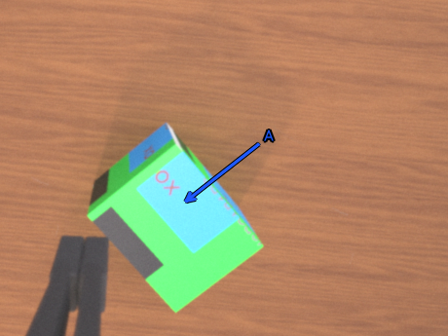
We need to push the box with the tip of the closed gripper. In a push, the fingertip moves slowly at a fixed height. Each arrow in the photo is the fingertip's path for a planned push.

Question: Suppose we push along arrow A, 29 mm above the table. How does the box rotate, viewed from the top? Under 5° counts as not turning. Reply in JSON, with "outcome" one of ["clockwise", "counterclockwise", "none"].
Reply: {"outcome": "none"}
